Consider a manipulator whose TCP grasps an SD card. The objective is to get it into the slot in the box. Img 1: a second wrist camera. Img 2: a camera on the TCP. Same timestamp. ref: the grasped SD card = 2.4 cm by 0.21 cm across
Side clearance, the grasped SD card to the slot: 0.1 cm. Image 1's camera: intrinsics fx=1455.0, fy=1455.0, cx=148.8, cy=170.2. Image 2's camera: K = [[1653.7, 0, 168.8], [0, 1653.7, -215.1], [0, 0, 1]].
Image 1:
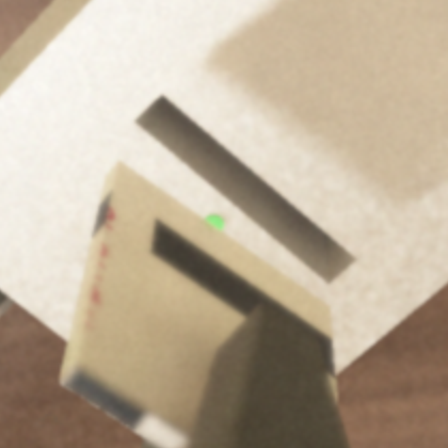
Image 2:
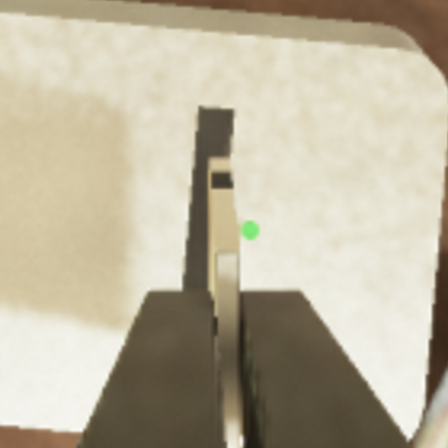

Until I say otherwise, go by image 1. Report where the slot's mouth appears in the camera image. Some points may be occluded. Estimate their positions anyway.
[247, 191]

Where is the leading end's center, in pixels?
[219, 241]

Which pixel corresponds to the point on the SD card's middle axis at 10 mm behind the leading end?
[216, 299]

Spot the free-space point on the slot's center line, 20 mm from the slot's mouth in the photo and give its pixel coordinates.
[246, 302]

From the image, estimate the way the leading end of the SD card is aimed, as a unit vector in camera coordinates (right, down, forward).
[0.07, -0.45, 0.89]

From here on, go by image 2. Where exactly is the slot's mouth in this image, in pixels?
[206, 225]

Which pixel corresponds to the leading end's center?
[220, 273]

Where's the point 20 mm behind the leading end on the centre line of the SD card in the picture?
[224, 343]

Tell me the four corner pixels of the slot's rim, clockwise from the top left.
[198, 105], [235, 109], [213, 345], [177, 342]

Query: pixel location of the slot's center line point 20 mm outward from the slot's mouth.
[209, 283]

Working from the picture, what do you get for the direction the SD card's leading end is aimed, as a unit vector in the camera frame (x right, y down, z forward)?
[0.01, -0.02, 1.00]

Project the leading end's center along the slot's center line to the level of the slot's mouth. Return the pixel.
[218, 245]

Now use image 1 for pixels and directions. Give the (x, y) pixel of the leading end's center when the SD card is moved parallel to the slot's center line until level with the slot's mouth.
[222, 188]

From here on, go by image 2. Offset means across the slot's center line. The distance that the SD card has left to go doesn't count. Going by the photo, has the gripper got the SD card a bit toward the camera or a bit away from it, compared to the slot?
A bit away from the camera, 2.2 mm.

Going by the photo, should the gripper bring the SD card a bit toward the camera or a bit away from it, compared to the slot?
A bit toward the camera, 2.2 mm.

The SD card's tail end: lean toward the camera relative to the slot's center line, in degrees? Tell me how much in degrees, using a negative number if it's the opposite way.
-1

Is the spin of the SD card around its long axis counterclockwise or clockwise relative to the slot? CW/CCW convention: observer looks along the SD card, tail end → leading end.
Counterclockwise

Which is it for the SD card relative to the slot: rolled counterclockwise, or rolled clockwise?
Counterclockwise

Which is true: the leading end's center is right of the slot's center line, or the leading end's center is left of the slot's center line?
Right

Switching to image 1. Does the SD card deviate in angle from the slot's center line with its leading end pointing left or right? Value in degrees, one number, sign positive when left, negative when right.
0

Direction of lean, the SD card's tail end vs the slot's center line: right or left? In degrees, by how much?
0°
